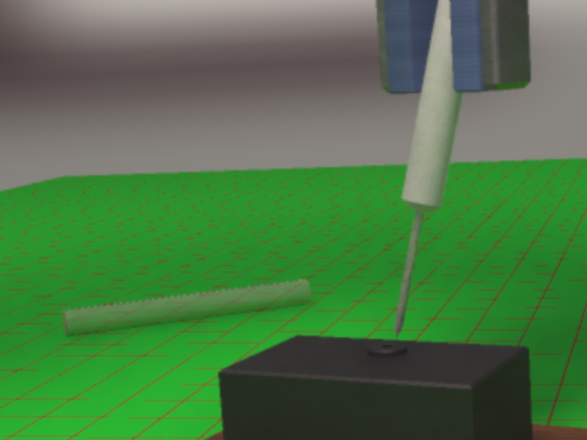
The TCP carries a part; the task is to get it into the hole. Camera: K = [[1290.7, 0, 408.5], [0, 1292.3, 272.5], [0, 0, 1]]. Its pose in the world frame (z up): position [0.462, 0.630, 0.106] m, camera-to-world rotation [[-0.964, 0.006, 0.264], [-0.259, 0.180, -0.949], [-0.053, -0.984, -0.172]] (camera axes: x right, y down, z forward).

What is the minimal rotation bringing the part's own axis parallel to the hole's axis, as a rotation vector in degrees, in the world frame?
[-5, 13, 0]
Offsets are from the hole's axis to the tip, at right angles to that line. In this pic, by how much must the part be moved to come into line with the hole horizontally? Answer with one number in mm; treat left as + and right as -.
+2.3 mm
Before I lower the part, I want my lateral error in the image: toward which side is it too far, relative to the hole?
The right.
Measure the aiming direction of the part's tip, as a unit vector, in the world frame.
[0.22, 0.08, -0.97]
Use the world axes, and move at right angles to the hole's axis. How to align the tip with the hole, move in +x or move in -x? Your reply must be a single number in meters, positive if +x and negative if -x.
0.0022
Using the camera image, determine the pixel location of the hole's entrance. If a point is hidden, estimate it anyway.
(387, 346)
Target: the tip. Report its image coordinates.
(396, 337)
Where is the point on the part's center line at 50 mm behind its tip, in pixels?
(434, 132)
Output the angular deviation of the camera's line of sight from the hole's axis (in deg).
77°
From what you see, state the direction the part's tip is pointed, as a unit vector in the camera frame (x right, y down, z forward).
[-0.18, 0.97, 0.15]
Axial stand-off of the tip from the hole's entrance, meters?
0.0020 m
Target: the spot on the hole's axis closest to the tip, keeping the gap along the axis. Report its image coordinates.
(386, 337)
